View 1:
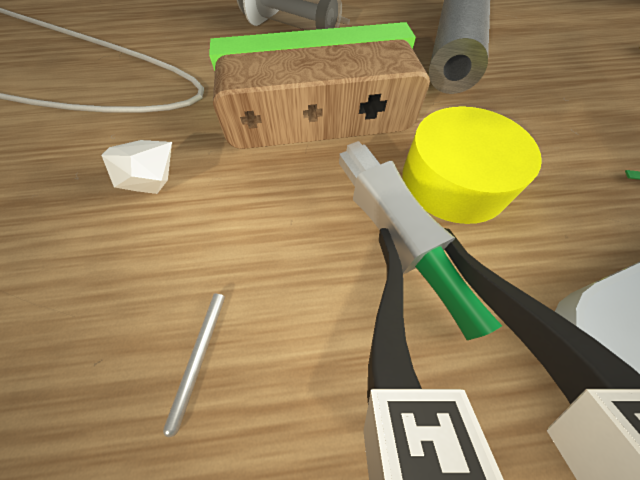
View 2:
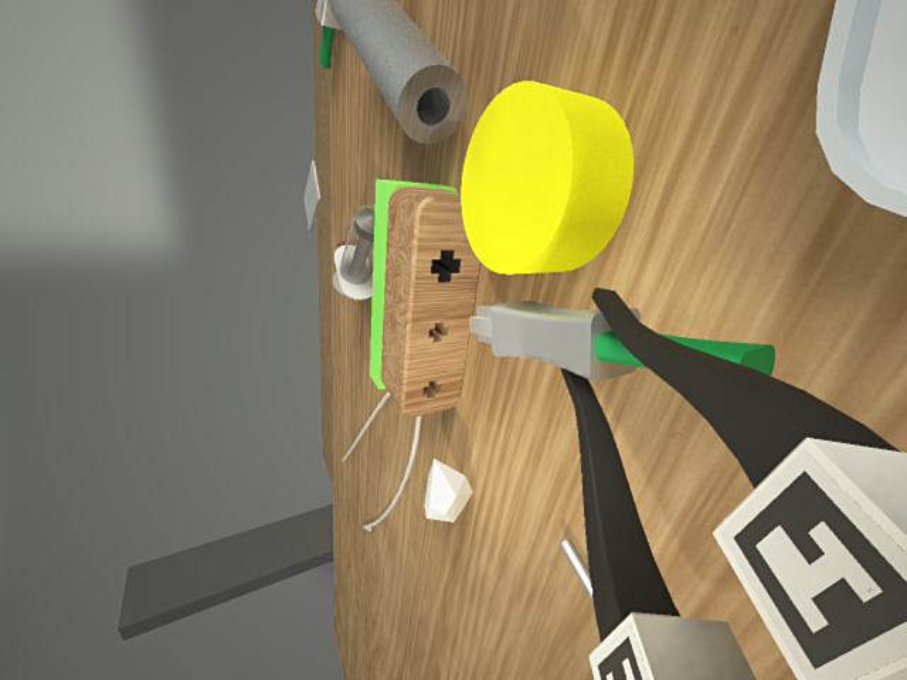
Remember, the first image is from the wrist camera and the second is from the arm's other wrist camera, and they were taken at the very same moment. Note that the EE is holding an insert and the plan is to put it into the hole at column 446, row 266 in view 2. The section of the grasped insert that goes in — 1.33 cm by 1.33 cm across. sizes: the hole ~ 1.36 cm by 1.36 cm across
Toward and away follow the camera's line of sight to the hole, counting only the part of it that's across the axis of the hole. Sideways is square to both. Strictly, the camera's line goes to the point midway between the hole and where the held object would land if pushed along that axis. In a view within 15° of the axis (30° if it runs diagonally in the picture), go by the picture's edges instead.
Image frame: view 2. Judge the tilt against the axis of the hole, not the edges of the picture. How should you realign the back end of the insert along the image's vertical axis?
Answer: Tilt it down

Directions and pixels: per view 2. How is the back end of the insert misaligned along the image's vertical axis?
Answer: Tilted up

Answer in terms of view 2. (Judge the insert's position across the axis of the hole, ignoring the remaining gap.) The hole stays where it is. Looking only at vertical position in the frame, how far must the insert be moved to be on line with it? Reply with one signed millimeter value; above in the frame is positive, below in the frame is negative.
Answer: +10 mm

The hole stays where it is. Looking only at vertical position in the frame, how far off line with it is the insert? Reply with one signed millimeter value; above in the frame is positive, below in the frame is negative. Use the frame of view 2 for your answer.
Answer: -10 mm

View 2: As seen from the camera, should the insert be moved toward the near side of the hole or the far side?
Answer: near

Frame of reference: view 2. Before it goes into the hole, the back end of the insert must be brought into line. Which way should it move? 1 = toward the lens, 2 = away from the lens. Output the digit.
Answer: 2

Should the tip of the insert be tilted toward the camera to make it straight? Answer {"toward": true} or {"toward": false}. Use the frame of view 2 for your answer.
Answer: {"toward": true}
